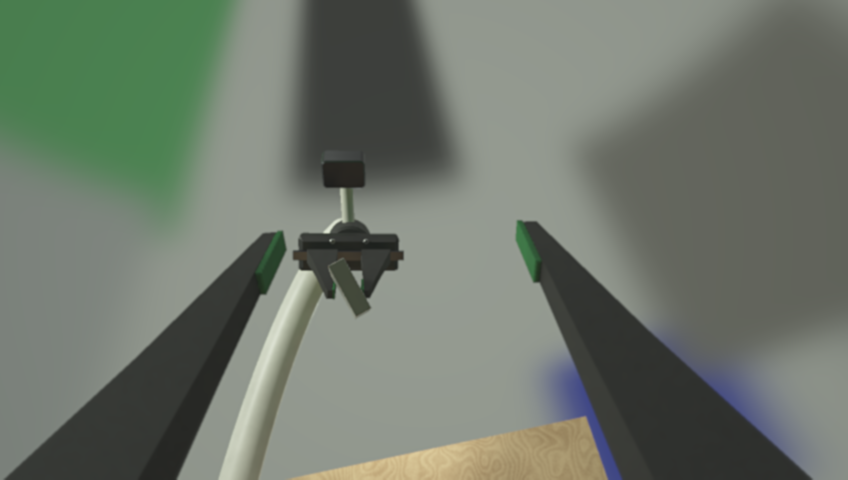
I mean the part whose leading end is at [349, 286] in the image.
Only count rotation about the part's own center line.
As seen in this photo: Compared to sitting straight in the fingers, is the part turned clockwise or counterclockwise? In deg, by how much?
29° counterclockwise
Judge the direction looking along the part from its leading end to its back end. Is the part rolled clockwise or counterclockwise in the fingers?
counterclockwise
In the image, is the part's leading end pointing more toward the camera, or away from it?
toward
